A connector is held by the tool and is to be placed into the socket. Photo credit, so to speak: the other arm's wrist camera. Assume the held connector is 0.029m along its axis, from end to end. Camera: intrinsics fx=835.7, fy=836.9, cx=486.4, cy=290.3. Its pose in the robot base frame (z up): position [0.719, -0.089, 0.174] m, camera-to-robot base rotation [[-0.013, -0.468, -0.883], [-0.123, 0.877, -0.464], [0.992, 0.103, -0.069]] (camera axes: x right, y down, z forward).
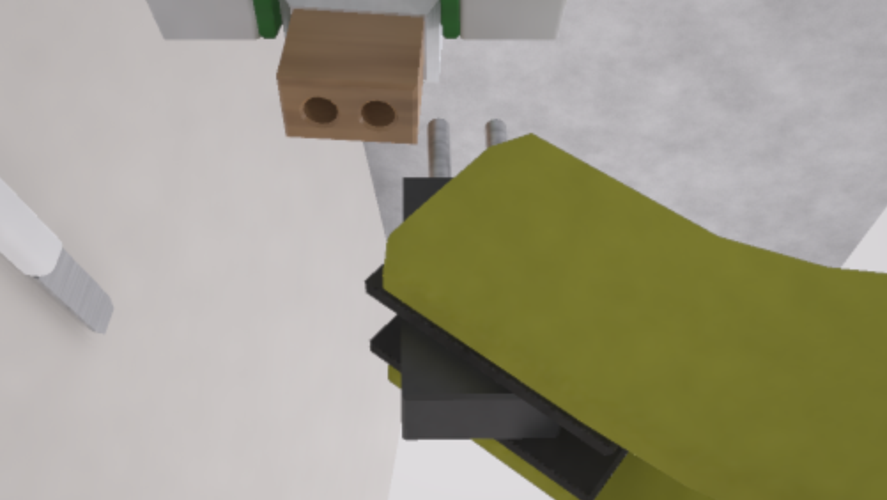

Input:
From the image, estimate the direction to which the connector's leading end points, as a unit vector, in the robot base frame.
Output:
[-0.16, -0.97, -0.18]
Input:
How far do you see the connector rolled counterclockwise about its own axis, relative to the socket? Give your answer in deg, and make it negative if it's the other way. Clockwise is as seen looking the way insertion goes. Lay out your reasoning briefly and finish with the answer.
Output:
Across its leading end, its midline runs from (427, 126) to (505, 127)
Matched to the socket, that would run from (427, 126) to (505, 127)
So it's rolled about 0°
Answer: 0
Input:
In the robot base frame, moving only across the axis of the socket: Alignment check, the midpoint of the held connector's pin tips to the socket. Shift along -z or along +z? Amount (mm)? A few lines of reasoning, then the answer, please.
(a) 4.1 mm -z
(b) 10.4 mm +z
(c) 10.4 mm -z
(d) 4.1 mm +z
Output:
Move right ≈ -10.5 mm, along [-0.16, -0.08, 0.98]
Move to the far side ≈ 0.6 mm, along [-0.97, 0.18, -0.14]
z: -10.5 × 0.98 + 0.6 × -0.14 = -10.4 mm
Answer: c
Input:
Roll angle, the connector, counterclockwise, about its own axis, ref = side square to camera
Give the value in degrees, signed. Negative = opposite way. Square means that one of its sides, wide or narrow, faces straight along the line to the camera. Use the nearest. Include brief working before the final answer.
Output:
Across its leading end, its midline runs from (427, 126) to (505, 127)
Square to the camera, that would run from (427, 129) to (506, 125)
So it's rolled about 5° clockwise
Answer: -5
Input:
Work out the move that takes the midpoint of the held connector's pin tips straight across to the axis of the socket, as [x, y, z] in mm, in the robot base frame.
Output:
[1.1, 1.0, -10.4]
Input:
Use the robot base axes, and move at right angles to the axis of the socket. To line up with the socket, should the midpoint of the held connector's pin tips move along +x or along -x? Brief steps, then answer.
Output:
Move right ≈ -10.5 mm, along [-0.16, -0.08, 0.98]
Move to the far side ≈ 0.6 mm, along [-0.97, 0.18, -0.14]
x: -10.5 × -0.16 + 0.6 × -0.97 = 1.1 mm
Answer: +x
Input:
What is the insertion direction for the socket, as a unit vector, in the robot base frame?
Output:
[-0.16, -0.98, -0.11]
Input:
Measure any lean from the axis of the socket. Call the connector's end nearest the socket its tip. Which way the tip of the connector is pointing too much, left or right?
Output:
It points too much to the left.
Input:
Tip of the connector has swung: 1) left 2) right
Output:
1
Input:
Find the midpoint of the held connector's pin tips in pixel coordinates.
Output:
(467, 127)
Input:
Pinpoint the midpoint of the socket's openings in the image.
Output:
(349, 114)
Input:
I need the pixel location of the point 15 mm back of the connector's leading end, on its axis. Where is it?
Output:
(474, 257)
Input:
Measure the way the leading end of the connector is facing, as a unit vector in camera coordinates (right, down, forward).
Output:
[-0.05, -0.79, 0.60]
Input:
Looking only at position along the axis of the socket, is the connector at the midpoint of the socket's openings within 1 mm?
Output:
Yes
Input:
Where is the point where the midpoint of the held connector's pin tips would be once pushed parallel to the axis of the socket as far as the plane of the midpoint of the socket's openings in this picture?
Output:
(467, 124)
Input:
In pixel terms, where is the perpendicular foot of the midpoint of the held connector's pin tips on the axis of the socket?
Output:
(348, 117)
